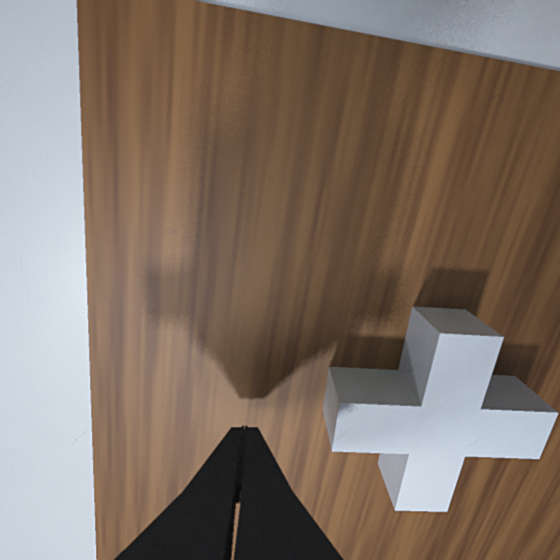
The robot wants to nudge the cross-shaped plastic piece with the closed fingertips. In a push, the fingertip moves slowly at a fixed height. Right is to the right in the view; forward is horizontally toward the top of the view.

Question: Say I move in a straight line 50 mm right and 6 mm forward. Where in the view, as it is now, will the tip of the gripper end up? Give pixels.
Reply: (360, 420)

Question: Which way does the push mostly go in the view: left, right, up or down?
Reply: right

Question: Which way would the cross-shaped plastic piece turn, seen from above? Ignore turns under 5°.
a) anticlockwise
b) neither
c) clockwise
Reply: b

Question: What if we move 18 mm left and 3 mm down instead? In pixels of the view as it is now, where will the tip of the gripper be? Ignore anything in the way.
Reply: (205, 429)

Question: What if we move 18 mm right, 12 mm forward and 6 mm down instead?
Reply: (285, 400)
